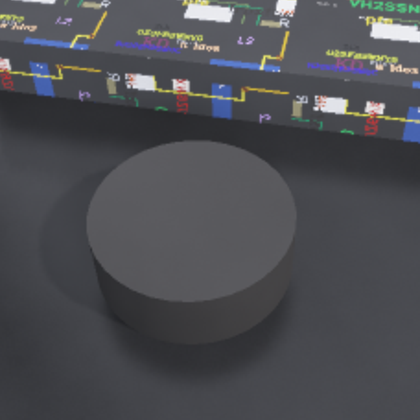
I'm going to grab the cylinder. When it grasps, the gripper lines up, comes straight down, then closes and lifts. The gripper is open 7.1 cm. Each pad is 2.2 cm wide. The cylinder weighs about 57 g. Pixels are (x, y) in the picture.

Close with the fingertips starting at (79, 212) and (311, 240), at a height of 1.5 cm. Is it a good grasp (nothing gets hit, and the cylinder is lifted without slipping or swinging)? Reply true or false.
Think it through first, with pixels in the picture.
Way in: clear.
The fingers overlap it by 0.7 cm from their tips.
Width at the pads: 6.0 cm
Once gripped, the pads press on it head-on.
Weight: about 57 g
Center of mass: (193, 236), 0.1 cm horizontally from the middle of where it's gripped
The pads can hold that.
Answer: true
